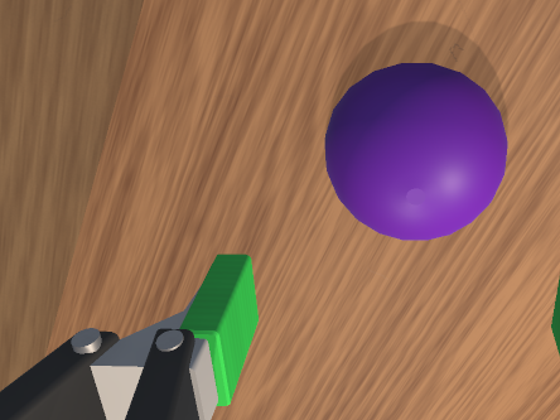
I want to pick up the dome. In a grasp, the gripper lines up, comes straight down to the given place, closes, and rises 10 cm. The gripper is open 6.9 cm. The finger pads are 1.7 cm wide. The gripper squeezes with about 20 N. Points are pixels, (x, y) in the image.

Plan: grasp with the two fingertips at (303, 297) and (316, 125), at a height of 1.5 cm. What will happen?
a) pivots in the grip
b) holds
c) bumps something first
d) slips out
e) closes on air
c
